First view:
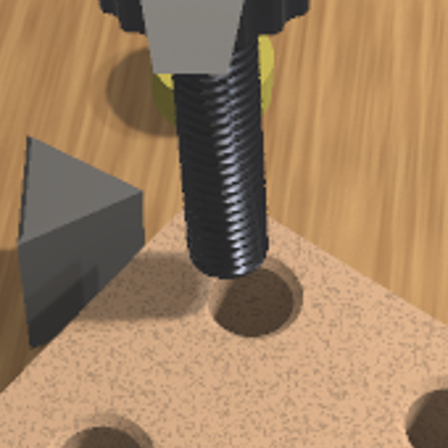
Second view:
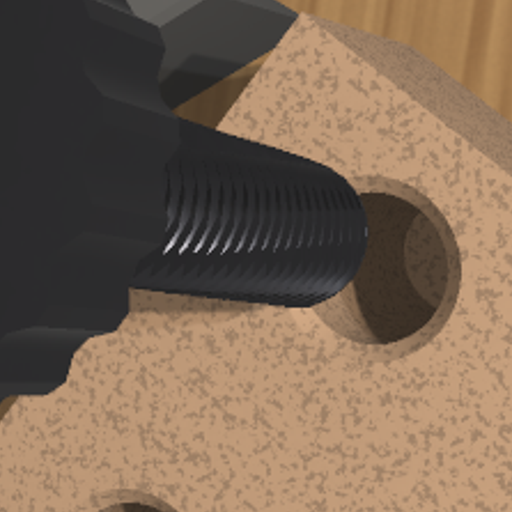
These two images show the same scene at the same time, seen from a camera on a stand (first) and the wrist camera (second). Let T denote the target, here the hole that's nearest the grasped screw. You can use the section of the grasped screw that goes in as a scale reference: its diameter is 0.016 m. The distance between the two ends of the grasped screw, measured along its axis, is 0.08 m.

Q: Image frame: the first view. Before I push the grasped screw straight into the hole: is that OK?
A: Not yet. Swing the grasped screw's rear end 5° right and 6° to the near side, pivoting on its leading end. Shift the grasped screw 5 mm right and 4 mm to the near side. Then push it straight in.
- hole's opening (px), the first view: (250, 295)
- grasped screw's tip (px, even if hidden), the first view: (228, 250)
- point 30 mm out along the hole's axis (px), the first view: (257, 204)
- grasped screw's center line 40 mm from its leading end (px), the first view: (217, 101)
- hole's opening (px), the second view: (368, 269)
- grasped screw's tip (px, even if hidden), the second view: (301, 234)
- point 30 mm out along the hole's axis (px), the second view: (281, 282)
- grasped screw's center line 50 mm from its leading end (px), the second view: (70, 184)
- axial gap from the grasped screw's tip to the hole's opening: 10 mm
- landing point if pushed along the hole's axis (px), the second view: (328, 232)
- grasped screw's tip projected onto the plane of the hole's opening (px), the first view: (227, 278)

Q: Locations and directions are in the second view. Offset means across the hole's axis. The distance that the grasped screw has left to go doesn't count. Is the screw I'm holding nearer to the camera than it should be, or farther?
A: It's farther than it should be.

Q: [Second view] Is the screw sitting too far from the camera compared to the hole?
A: Yes

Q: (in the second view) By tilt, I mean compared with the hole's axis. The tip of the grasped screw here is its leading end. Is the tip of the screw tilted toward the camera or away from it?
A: toward

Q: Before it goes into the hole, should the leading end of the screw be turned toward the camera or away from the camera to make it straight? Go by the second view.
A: away
